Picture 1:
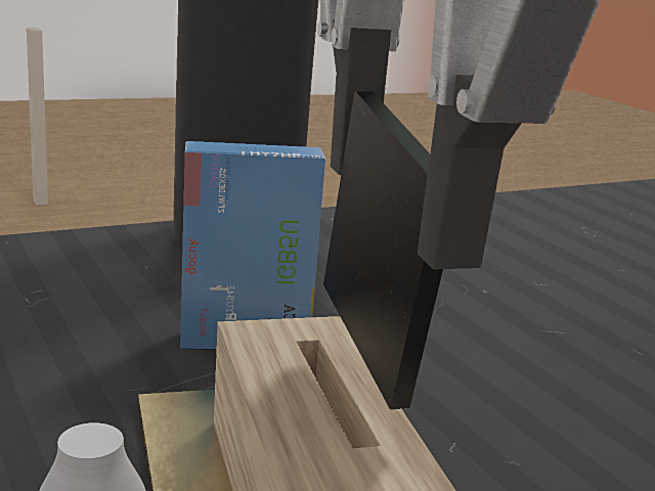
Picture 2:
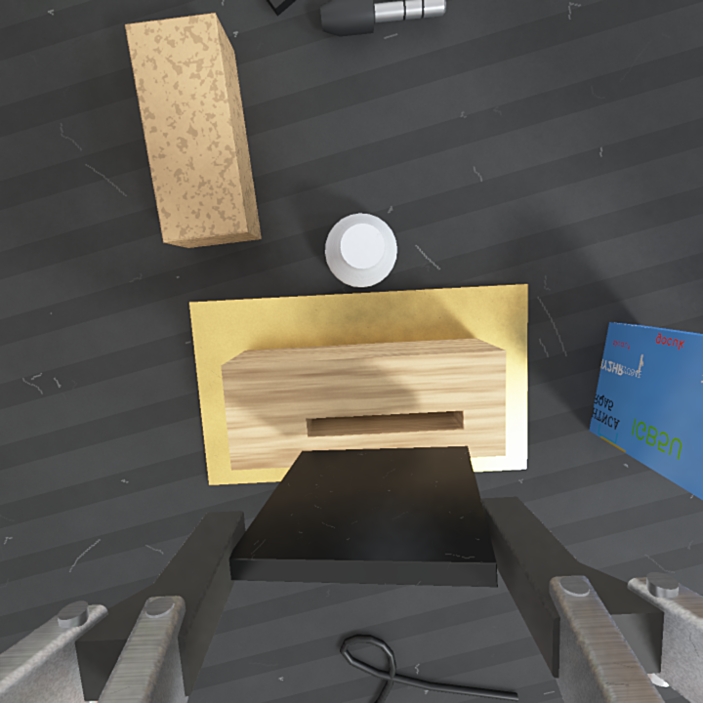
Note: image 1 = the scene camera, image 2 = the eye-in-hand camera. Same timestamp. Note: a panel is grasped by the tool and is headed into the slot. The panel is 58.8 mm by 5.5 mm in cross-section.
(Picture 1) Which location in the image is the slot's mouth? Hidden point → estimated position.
[334, 387]

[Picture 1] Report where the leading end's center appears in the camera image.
[362, 341]

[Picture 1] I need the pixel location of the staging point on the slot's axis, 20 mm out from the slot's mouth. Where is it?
[340, 325]

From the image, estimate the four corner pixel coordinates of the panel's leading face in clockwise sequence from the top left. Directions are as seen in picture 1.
[323, 285], [339, 284], [409, 408], [389, 410]

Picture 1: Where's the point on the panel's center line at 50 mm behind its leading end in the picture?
[393, 181]

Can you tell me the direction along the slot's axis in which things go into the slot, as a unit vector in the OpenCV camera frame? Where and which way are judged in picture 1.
[-0.08, 0.93, 0.36]

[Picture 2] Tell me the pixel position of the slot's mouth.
[384, 424]

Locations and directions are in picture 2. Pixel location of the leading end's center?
[382, 455]

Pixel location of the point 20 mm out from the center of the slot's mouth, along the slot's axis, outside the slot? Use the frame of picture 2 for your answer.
[389, 442]

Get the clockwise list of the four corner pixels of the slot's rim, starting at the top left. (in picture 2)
[306, 418], [463, 410], [463, 429], [307, 437]

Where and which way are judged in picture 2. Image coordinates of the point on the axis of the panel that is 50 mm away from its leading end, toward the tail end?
[363, 537]

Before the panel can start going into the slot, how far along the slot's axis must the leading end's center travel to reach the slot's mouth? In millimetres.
15.8 mm

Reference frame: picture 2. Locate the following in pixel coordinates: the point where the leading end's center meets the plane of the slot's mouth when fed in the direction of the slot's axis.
[379, 439]

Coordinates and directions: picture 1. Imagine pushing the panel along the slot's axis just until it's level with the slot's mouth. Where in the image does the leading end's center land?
[357, 390]

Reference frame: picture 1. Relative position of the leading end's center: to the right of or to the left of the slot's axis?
Right

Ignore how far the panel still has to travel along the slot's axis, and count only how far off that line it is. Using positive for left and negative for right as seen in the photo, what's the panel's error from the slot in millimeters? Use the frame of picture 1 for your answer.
-6.7 mm

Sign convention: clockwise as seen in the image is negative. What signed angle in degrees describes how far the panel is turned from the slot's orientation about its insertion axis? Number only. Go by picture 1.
2

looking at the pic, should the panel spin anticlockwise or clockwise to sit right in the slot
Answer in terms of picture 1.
clockwise

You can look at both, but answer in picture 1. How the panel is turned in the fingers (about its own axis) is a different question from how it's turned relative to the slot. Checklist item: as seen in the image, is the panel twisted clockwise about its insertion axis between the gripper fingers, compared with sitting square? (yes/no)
No

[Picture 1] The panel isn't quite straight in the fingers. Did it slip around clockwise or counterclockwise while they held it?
It slipped around counterclockwise, 2 degrees.

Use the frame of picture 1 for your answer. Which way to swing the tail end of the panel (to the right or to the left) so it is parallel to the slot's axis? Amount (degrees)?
Left, 4 degrees

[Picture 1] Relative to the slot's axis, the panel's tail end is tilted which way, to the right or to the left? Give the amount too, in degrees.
Right, 4 degrees

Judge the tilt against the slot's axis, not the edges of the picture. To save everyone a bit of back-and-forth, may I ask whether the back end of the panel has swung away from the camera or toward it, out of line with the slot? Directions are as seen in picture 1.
Toward

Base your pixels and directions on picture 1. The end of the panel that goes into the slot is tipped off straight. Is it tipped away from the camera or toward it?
away
